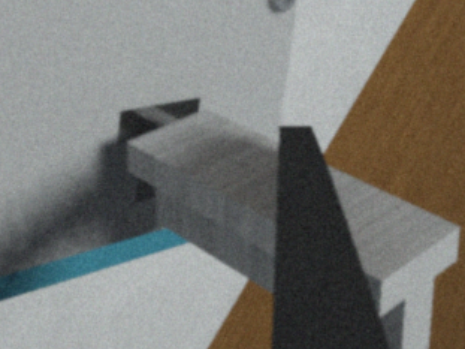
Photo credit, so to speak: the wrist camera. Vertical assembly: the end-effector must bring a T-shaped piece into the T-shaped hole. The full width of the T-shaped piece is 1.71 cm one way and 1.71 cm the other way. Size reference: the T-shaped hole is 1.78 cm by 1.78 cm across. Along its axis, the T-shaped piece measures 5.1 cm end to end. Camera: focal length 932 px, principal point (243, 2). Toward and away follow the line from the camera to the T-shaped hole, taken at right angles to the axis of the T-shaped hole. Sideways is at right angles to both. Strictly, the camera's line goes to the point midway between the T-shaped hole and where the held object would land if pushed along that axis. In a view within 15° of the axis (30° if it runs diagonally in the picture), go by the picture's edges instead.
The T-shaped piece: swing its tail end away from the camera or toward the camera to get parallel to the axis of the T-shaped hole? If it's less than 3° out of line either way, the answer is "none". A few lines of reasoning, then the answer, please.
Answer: Tip at (169, 170)
50 mm back along its center line: (414, 305)
If it were straight, that would be at (407, 313)
The difference has a component of 2.8 px away from the camera
At about 3.6 px/mm, that's 2.8 / 3.6 = 0.8 mm
Its tail end leans asin(0.8 / 50) = 1° that way, so its tip points toward the camera
=> none
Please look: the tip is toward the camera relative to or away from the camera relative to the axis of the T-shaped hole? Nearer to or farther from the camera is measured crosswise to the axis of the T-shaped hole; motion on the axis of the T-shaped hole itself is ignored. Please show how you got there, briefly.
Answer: Tip at (169, 170), T-shaped hole at (156, 151)
Gap along the axis ≈ 7.0 mm
Pushed straight in, it lands at (144, 155)
Its miss has a component of 8.5 px toward the camera
Scale that way ≈ 4.03 px/mm
Offset = 8.5 / 4.03 = 2.1 mm
=> toward
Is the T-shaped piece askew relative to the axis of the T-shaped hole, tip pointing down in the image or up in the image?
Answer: down
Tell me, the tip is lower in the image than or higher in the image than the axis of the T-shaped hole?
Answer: lower
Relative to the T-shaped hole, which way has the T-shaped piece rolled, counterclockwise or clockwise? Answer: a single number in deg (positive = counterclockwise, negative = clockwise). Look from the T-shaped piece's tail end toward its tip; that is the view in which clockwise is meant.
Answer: +10
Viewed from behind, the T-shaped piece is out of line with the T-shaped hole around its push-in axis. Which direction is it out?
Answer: Counterclockwise
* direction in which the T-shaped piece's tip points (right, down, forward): [-0.70, -0.24, 0.67]
